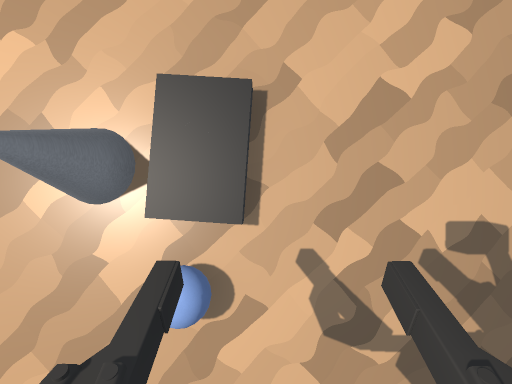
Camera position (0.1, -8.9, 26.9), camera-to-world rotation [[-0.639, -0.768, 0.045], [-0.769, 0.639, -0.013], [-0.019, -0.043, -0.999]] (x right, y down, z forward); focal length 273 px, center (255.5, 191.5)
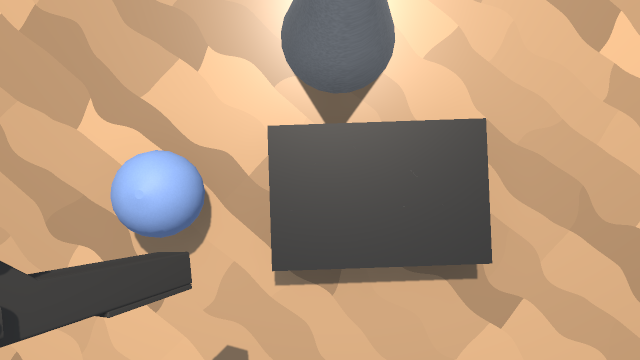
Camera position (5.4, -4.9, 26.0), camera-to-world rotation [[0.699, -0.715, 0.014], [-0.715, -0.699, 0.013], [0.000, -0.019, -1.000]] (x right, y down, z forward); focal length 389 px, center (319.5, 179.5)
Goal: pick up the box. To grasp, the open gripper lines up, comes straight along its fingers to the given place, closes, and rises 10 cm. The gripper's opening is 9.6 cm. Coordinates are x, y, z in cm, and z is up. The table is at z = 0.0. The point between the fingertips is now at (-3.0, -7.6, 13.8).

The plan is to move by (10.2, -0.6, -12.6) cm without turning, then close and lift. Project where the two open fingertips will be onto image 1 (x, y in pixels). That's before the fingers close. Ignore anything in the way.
(158, 151) and (258, 151)

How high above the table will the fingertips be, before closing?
1.2 cm

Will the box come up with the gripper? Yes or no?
No
